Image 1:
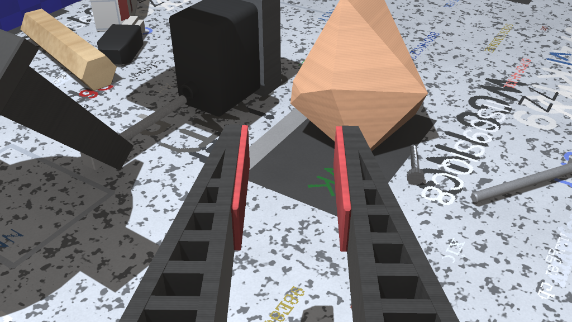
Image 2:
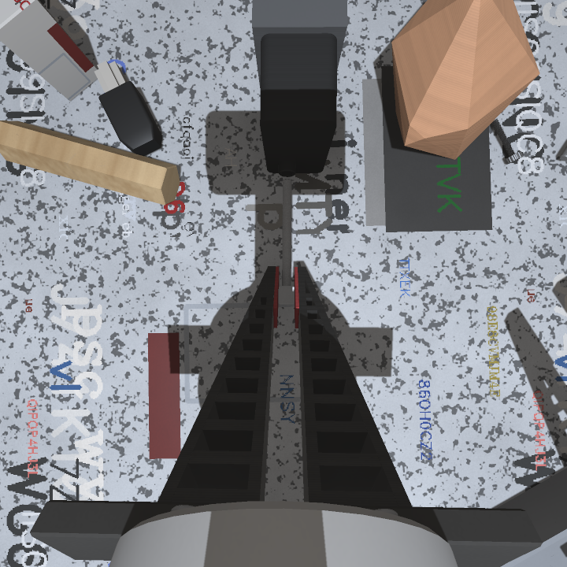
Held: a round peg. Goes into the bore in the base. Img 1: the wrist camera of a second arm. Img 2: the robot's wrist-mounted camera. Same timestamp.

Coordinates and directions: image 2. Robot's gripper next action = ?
Shift the round peg 2.4 mm toward the camera. Then slide it straight in.
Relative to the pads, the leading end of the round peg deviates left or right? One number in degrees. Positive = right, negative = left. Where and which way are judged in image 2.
0
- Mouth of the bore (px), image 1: (186, 92)
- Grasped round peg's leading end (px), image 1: (184, 98)
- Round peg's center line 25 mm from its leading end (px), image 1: (147, 122)
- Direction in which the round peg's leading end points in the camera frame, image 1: [0.56, -0.49, 0.67]
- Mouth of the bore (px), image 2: (287, 174)
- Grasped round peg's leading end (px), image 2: (287, 179)
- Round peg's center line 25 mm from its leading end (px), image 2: (286, 231)
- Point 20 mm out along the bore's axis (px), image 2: (286, 215)
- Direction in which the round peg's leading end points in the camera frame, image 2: [0.01, -1.00, 0.02]
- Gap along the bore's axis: 2.0 mm
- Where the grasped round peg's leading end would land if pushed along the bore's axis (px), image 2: (287, 175)
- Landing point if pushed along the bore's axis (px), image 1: (186, 97)
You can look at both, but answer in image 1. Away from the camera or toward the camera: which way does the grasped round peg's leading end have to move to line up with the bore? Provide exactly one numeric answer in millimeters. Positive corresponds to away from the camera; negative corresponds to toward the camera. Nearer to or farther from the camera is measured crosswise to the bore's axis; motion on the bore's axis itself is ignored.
-1.4
